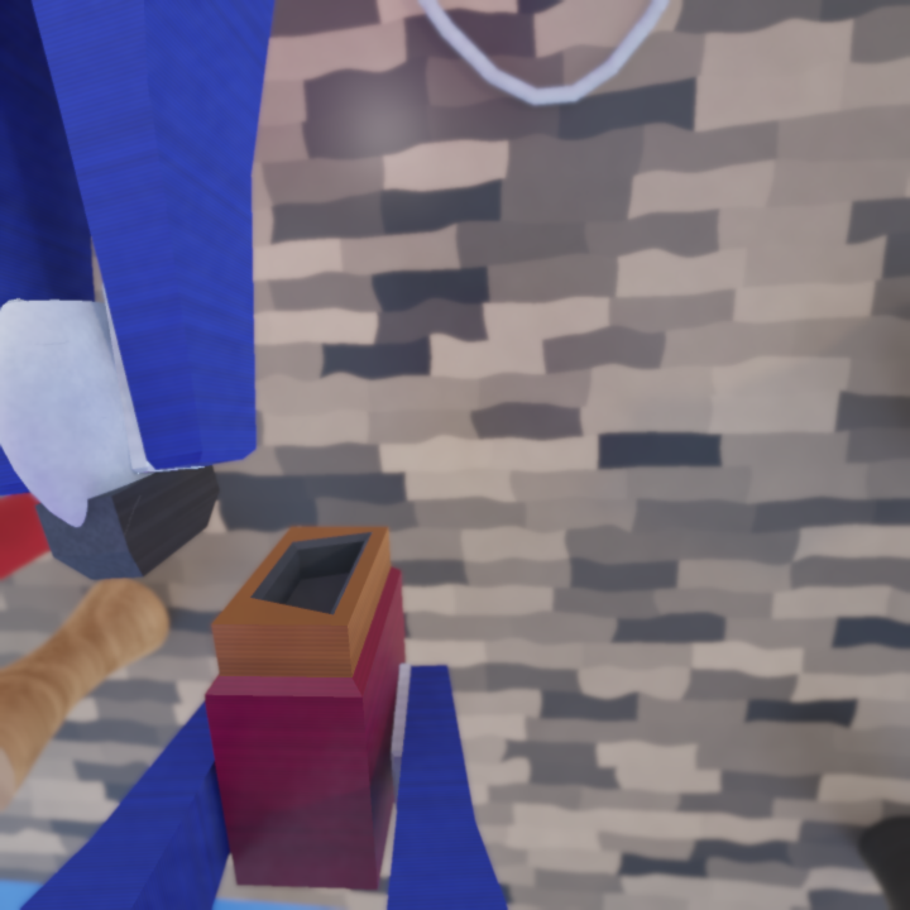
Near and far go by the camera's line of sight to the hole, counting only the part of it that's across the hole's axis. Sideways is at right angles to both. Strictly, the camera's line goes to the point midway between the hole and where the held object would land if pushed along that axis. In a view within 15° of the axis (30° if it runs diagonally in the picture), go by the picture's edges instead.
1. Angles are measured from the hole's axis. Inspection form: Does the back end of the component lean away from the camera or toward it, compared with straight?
The back end leans 8° away from the camera.
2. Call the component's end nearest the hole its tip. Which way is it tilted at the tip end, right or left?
right
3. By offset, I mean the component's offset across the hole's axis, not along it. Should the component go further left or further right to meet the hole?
right
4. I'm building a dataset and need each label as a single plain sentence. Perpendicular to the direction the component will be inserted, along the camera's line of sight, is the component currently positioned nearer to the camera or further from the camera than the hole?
It is positioned nearer to the camera.
